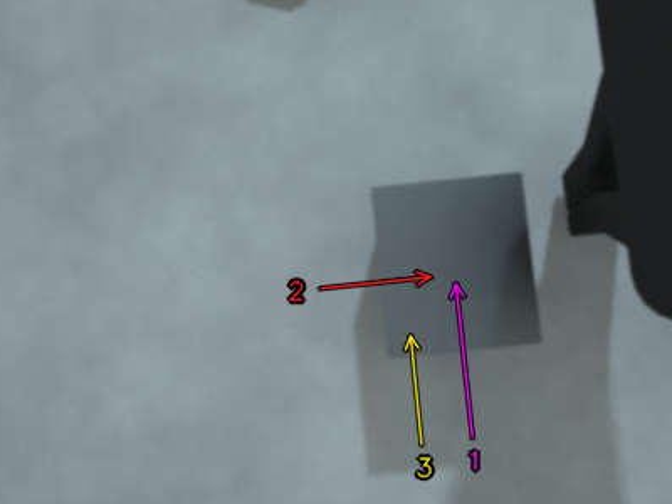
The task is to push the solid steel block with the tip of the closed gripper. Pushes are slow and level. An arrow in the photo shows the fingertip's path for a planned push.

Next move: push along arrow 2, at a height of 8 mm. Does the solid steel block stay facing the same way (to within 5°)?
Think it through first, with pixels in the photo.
The push goes from (320, 288) to (430, 277).
In the photo, it goes mostly right.
The center of mass is at (452, 270). Projected to the push's height, it's at (451, 274).
The push's line passes through the center of mass.
Pushing right, through the center of mass, slides it with almost no turn.
Answer: Yes.
